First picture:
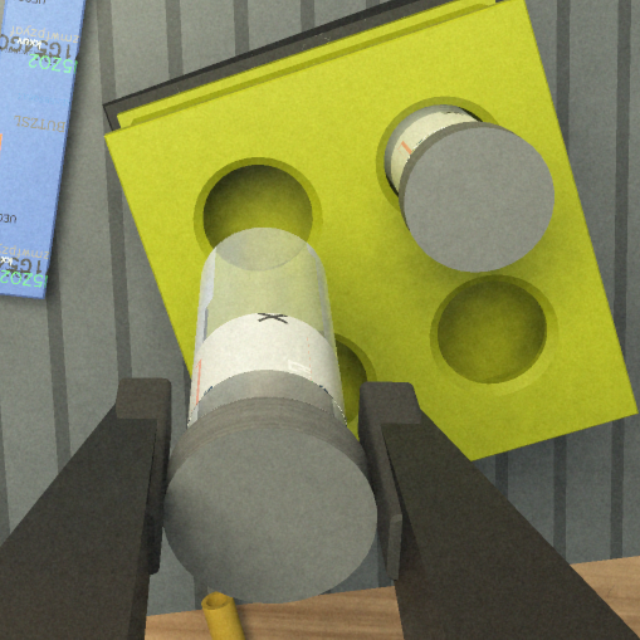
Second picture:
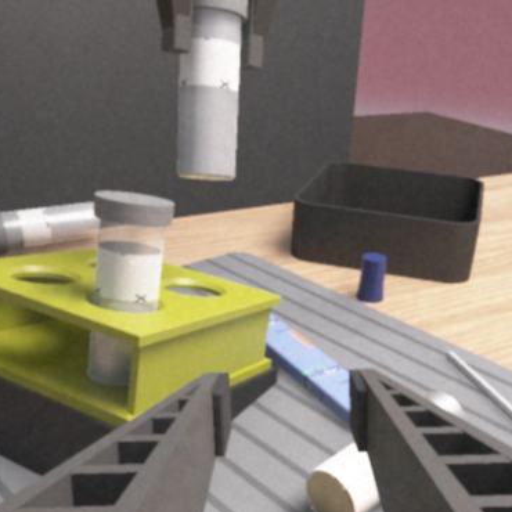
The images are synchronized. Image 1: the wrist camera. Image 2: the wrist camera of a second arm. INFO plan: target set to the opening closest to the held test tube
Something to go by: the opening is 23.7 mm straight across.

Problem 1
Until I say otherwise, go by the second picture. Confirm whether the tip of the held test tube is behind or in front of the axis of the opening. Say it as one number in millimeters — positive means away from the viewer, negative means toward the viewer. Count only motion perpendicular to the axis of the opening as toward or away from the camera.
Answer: 0.3
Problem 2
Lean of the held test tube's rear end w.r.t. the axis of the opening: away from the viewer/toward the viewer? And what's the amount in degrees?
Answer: away, 8°
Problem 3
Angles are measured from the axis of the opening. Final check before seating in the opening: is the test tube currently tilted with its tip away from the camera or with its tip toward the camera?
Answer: It is tilted with its tip 8° toward the camera.
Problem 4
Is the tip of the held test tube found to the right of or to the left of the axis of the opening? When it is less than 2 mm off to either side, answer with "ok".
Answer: ok
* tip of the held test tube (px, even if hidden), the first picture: [263, 282]
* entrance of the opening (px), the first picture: [257, 220]
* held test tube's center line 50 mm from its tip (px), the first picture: [267, 446]
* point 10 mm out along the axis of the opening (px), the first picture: [259, 232]
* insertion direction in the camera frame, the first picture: [0.05, -0.22, 0.97]
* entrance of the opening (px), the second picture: [193, 287]
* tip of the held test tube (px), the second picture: [205, 178]
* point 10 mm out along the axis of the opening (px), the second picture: [195, 263]
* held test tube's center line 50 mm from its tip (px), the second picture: [210, 41]
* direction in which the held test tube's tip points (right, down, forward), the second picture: [-0.06, 0.98, 0.17]
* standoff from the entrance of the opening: 43.8 mm
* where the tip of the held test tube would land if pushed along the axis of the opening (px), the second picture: [192, 287]
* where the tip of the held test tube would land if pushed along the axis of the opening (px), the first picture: [257, 222]
